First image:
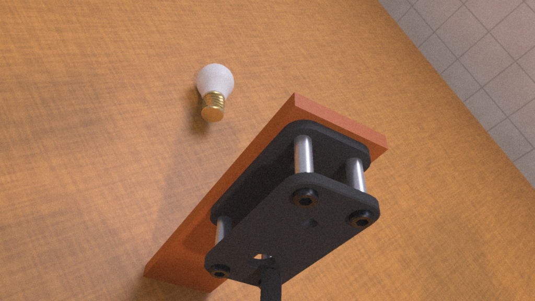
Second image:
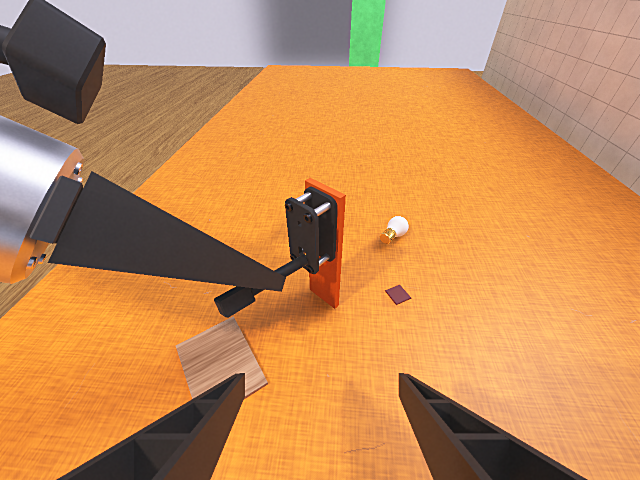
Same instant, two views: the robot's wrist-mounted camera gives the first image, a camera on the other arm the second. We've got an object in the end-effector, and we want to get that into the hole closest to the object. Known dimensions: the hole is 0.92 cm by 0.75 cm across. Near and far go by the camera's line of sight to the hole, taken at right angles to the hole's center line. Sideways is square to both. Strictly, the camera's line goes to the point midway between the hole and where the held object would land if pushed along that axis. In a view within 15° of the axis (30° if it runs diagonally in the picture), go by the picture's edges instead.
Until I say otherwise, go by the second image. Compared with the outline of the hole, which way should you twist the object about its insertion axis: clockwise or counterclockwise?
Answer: Twist it clockwise.
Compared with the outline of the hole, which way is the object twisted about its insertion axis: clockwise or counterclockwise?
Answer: It's twisted counterclockwise.
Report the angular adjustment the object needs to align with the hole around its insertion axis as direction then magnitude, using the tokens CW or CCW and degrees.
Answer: CW 31
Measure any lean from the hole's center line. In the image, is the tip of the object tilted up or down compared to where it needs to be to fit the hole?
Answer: down
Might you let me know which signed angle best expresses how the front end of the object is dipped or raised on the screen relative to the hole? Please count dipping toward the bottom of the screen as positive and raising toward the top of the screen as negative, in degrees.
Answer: +5°
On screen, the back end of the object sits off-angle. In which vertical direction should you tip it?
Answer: Down
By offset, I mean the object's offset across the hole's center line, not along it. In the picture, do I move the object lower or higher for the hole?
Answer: Move it higher in the picture.
